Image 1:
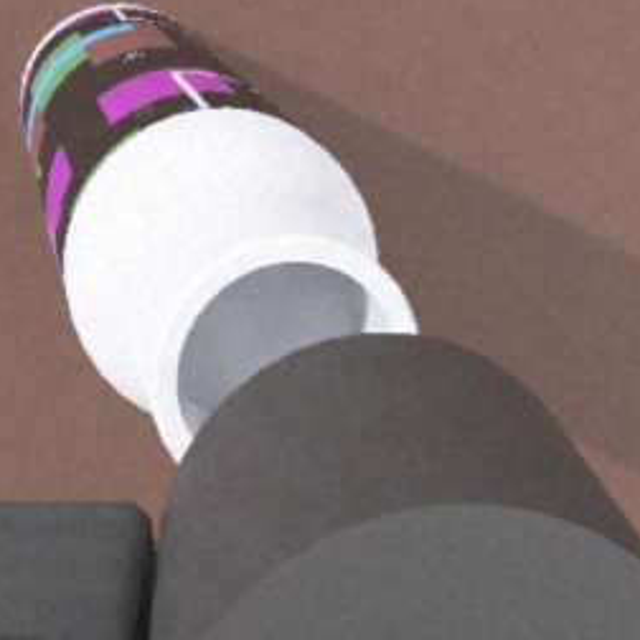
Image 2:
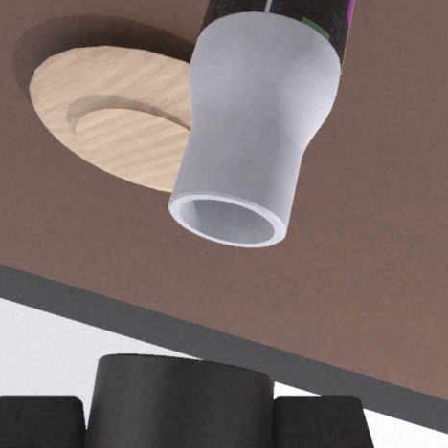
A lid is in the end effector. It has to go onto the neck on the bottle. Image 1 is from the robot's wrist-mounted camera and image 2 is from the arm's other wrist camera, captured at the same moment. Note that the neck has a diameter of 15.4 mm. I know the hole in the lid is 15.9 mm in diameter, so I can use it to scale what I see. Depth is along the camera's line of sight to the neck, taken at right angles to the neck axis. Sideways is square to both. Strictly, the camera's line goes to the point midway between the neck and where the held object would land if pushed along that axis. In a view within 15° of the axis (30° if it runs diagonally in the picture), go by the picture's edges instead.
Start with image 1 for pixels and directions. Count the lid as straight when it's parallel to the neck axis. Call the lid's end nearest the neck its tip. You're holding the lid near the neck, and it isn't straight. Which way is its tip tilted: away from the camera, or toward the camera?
away
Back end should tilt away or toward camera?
away
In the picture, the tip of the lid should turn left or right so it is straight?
left
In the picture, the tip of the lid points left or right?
right
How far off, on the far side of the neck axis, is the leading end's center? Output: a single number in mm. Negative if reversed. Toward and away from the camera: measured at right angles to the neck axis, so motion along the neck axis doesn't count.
+1.7
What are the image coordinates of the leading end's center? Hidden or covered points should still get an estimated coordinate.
(378, 550)
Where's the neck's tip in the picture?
(289, 373)
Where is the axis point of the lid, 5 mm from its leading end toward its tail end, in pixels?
(390, 595)
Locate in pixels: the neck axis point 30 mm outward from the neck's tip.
(442, 618)
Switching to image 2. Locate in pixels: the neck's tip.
(225, 222)
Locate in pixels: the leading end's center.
(186, 369)
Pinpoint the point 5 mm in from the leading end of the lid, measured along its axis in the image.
(181, 416)
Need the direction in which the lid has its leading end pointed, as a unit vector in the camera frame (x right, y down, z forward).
[0.12, -0.91, 0.40]
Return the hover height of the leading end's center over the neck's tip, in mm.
19.3 mm
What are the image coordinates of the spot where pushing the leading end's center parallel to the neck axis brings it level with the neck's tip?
(225, 216)
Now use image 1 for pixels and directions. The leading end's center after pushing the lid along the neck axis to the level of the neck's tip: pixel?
(292, 406)
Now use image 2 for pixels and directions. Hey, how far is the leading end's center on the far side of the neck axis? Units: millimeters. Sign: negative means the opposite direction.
-1.9
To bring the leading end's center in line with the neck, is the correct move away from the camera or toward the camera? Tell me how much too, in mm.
Away, 1.9 mm
